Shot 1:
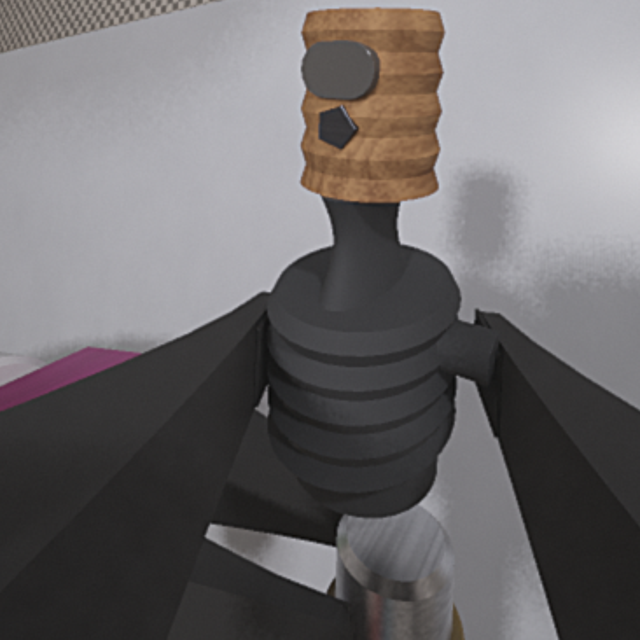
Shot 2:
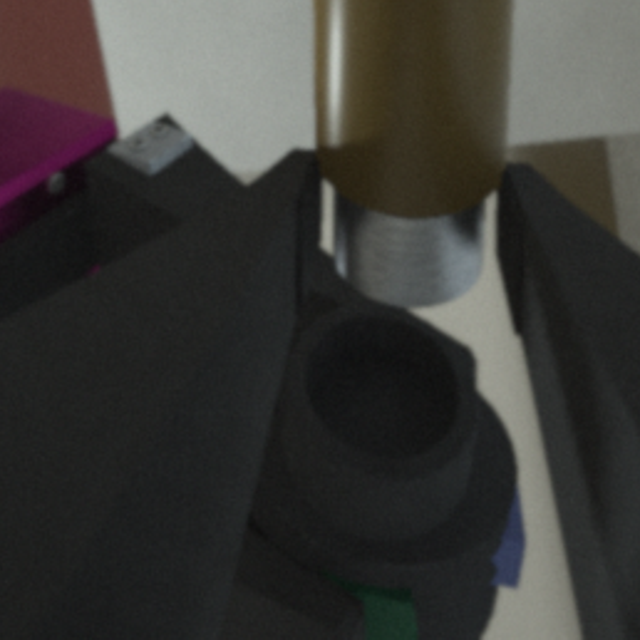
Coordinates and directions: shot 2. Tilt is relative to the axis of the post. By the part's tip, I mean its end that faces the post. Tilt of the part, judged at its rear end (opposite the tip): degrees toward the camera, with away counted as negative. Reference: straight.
-2°
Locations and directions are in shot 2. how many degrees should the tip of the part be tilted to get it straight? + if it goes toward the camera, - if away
-2°
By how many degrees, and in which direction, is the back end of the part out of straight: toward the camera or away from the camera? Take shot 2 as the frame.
2°, away from the camera
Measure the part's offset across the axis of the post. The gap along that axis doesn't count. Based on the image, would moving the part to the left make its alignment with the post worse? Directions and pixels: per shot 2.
Yes
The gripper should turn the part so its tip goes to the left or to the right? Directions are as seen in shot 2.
So the tip goes to the left.
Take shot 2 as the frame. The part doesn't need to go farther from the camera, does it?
Yes, it does.
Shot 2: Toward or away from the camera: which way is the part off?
Toward the camera
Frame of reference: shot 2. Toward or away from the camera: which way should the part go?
Away from the camera
